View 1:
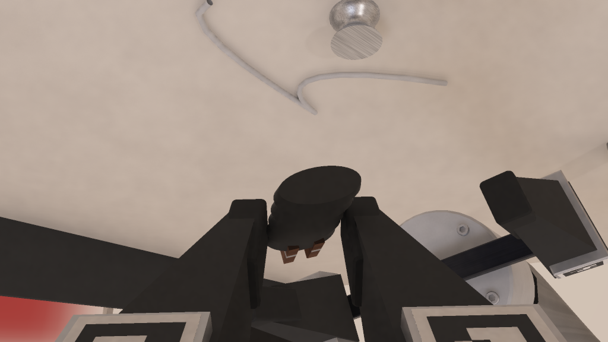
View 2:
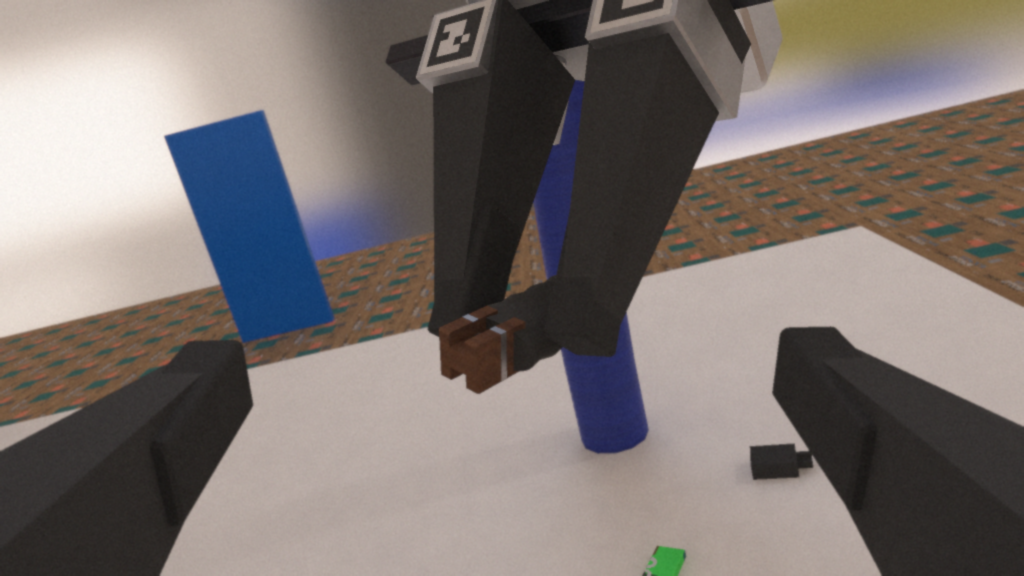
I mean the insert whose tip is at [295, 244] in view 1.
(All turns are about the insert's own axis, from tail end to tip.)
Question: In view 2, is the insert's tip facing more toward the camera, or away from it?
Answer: Toward

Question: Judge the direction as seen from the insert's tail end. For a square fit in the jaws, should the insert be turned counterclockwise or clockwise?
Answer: Clockwise
